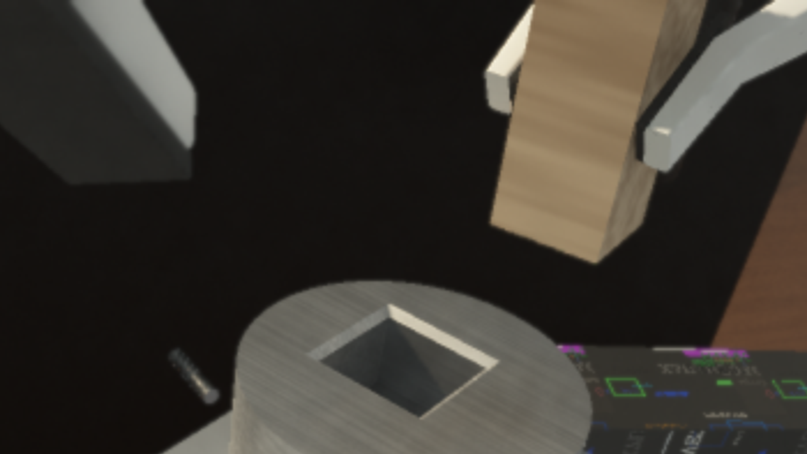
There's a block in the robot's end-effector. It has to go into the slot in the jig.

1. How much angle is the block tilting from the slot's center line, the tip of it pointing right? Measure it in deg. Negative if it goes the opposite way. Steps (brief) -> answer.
Tip at (566, 225)
30 mm back along its center line: (599, 92)
If it were straight, that would be at (604, 95)
The difference has a component of 5.4 px left
At about 4.77 px/mm, that's 5.4 / 4.77 = 1.1 mm
Its upper end leans asin(1.1 / 30) = 2° that way, so its tip points right
Answer: +2
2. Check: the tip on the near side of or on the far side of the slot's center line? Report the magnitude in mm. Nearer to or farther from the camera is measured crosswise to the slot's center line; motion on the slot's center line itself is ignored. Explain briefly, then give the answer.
Tip at (566, 225), slot at (404, 358)
Gap along the axis ≈ 29.9 mm
Pushed straight in, it lands at (534, 336)
Its miss has a component of 50.5 px to the far side
Scale that way ≈ 2.26 px/mm
Offset = 50.5 / 2.26 = 22.3 mm
Answer: Far side, 22.3 mm
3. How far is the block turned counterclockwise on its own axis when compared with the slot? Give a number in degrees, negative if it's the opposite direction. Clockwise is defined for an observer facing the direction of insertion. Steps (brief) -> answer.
Across its tip, its midline runs from (517, 207) to (617, 244)
Matched to the slot, that would run from (519, 206) to (615, 245)
So it's rolled about 4° counterclockwise
Answer: +4
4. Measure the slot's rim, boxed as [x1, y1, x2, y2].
[318, 309, 488, 411]
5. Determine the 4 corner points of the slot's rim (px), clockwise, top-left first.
(318, 354), (390, 309), (488, 361), (419, 411)
